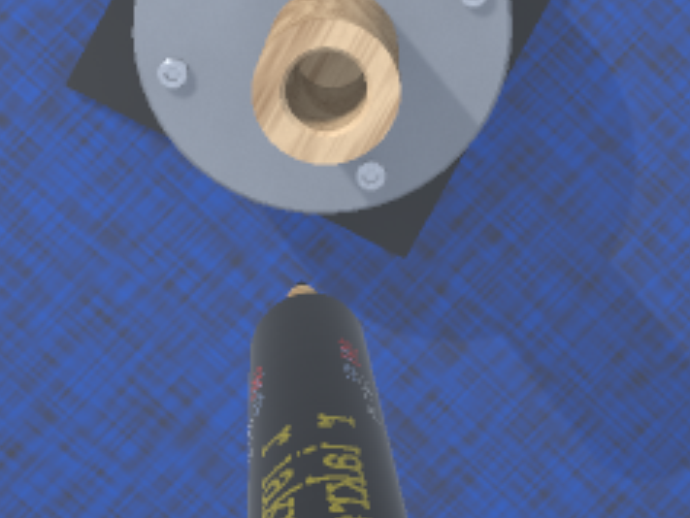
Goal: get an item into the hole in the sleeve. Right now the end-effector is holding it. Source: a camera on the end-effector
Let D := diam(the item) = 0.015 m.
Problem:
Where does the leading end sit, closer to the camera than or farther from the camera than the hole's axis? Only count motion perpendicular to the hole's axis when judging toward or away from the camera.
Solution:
Farther
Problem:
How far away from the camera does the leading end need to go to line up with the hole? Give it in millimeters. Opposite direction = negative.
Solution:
-14.9
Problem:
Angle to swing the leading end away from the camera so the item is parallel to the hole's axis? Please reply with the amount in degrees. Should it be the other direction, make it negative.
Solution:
-7
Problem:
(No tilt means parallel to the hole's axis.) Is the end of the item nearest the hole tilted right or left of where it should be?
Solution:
left
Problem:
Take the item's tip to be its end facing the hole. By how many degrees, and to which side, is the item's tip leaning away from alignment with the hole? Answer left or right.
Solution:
5 degrees, left
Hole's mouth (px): [326, 92]
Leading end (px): [300, 286]
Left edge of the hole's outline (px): [285, 86]
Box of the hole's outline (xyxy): [285, 52, 367, 132]
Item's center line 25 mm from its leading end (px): [307, 345]
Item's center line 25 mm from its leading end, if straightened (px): [288, 368]
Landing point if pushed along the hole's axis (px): [318, 167]
